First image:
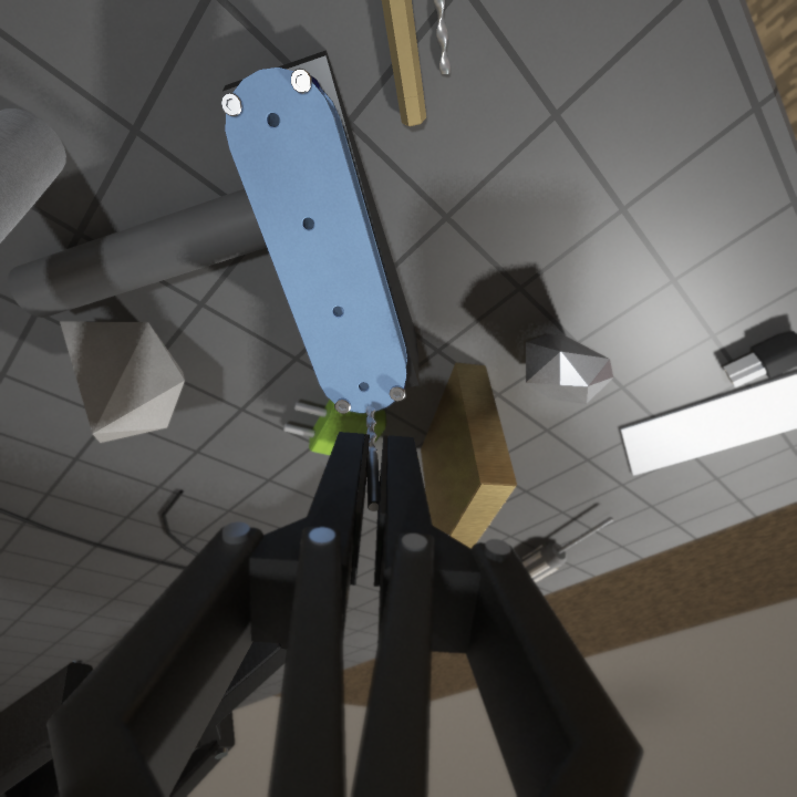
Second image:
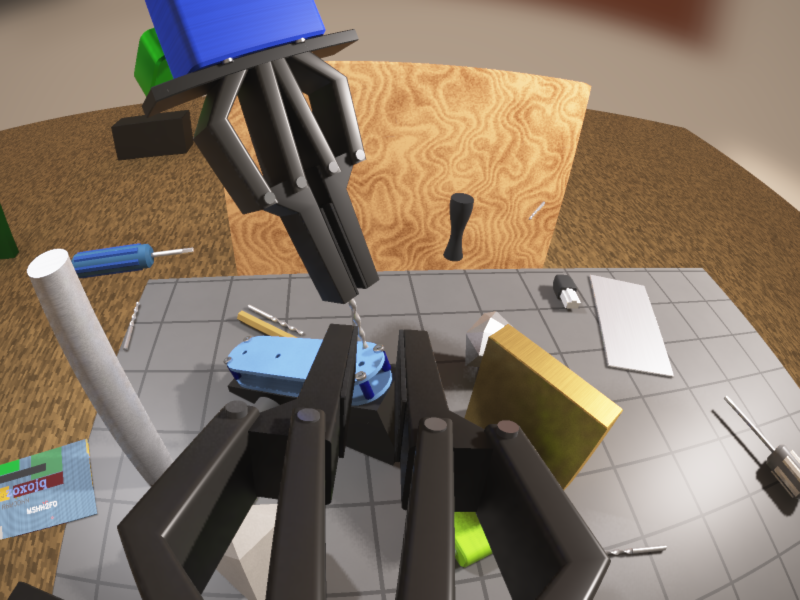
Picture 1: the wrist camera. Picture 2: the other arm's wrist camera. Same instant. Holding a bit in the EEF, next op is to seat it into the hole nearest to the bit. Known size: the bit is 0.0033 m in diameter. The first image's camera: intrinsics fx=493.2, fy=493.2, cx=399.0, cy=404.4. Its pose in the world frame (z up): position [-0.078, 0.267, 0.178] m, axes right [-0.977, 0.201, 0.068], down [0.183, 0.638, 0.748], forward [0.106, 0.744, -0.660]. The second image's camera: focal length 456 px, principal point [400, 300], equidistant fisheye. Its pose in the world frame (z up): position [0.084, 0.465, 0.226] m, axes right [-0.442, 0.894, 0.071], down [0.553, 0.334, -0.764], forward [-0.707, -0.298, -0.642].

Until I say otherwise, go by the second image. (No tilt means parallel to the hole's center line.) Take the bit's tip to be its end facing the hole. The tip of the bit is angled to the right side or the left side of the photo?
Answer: It is angled to the left side.
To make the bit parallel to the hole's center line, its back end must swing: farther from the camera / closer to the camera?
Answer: Closer
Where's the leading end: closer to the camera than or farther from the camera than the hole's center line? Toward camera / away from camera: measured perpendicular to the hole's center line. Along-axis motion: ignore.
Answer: Closer
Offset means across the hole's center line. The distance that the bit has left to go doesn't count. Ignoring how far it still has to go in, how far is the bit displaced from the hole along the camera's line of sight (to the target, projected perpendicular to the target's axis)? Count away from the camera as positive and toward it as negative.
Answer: -1.6 mm
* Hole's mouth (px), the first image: [363, 387]
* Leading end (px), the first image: [370, 408]
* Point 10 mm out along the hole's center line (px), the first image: [360, 399]
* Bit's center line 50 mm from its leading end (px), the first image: [373, 502]
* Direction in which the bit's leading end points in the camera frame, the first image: [-0.07, -0.47, 0.88]
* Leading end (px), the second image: [365, 348]
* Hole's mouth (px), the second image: [361, 363]
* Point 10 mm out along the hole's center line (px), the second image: [354, 348]
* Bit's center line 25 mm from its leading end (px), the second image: [352, 303]
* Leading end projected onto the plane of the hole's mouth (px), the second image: [370, 361]
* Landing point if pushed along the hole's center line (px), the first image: [372, 397]
